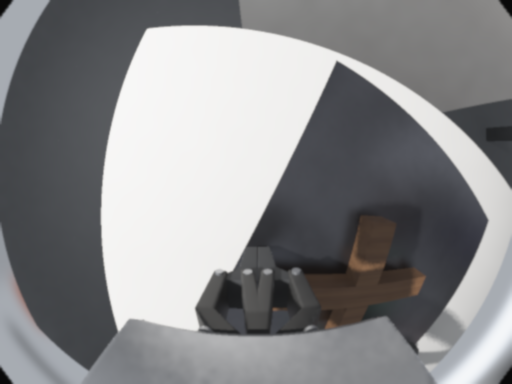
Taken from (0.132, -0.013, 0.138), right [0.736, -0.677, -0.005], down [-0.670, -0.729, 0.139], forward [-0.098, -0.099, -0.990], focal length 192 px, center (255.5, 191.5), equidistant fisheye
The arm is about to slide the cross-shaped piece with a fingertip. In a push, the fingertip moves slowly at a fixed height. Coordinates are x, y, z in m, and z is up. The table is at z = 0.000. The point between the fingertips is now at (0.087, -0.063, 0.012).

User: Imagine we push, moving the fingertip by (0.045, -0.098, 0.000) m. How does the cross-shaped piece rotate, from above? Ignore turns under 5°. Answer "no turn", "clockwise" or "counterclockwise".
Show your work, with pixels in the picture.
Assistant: The push goes from (257, 259) to (366, 290).
In the picture, it goes mostly right.
The center of mass is at (357, 289).
The push's line passes through the center of mass.
Pushing right, through the center of mass, slides it with almost no turn.
Answer: no turn

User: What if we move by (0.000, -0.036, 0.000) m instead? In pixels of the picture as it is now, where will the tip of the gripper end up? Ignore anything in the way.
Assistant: (288, 287)

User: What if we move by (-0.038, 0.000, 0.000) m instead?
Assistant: (221, 286)

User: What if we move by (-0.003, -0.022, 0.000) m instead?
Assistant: (274, 279)
